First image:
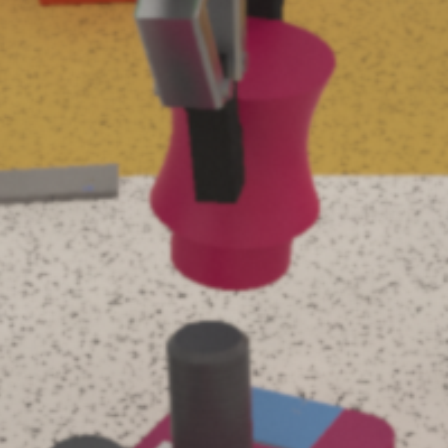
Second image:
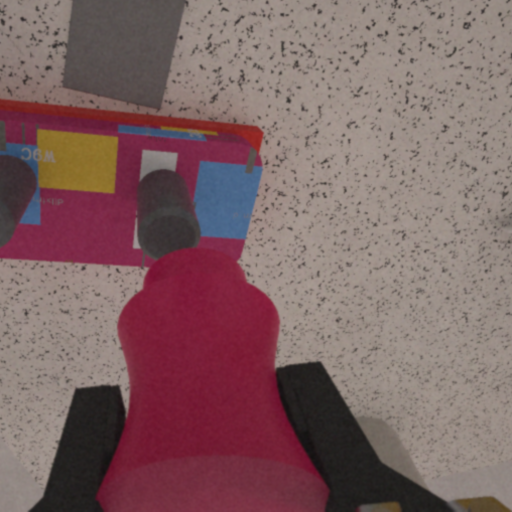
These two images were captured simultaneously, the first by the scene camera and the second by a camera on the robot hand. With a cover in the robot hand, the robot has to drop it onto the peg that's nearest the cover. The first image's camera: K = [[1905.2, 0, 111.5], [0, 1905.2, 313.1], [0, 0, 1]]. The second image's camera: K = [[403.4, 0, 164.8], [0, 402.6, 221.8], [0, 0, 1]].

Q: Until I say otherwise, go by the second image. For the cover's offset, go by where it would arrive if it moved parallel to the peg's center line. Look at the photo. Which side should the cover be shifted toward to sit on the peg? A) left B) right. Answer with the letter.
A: A
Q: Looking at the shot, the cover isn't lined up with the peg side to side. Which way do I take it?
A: Left
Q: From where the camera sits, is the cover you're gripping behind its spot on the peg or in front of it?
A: Behind
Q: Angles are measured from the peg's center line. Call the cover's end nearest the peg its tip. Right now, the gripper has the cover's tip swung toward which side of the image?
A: Right
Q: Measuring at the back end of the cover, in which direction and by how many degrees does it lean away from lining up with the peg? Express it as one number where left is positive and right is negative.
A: +5.5°
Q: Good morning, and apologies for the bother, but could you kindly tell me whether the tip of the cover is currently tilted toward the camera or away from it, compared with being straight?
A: Toward
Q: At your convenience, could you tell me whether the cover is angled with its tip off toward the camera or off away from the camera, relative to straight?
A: Toward
